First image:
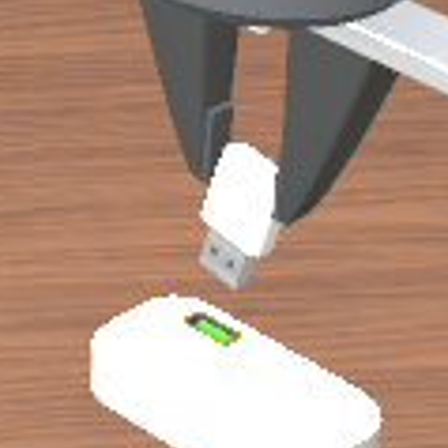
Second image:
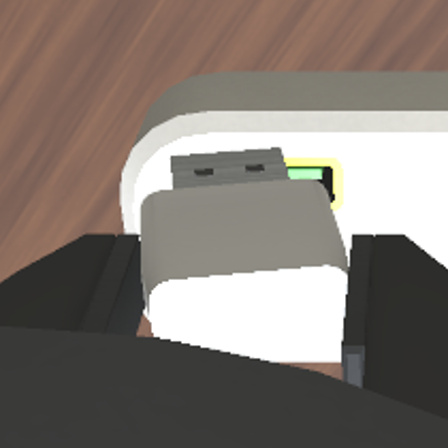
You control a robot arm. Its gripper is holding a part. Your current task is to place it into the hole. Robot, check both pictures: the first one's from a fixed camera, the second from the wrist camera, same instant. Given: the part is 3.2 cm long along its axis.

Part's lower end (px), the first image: (222, 273)
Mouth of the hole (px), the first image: (212, 328)
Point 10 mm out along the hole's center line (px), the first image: (215, 292)
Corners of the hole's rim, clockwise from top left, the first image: (185, 321), (200, 313), (239, 335), (225, 343)
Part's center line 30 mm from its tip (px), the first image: (256, 172)
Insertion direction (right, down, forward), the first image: [-0.01, 0.84, 0.55]
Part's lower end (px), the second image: (227, 169)
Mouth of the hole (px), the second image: (280, 184)
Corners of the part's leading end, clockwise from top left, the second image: (169, 154), (281, 146), (283, 184), (173, 193)
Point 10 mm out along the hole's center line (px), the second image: (272, 226)
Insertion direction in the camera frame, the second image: [0.00, -0.55, 0.84]
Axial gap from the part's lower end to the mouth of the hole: 10.0 mm
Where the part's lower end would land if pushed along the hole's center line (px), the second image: (238, 129)
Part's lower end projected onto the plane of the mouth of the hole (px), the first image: (219, 309)
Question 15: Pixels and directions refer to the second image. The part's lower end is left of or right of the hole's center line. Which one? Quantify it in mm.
Left, 6.1 mm
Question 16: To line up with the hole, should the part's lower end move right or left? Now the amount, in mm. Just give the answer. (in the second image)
Right, 6.1 mm
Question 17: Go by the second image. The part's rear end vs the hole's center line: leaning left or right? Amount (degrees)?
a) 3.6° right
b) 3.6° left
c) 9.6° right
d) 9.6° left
c
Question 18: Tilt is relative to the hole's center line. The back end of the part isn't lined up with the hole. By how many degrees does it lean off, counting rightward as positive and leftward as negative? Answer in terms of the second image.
+9.6°
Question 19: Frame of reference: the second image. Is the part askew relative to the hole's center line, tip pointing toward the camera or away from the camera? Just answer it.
Away
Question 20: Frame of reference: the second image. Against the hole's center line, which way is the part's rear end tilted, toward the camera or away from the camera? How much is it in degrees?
Toward, 7.2°
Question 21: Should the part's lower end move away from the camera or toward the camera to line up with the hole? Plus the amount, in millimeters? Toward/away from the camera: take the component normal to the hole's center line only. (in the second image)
Away, 5.6 mm
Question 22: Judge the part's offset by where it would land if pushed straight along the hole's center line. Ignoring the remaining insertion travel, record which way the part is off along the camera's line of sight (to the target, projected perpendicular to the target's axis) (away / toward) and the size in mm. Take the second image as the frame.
Toward, 5.6 mm
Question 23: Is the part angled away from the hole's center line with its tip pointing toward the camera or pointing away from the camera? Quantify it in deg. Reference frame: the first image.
Away, 3.9°
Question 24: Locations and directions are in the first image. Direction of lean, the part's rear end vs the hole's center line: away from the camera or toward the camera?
Toward
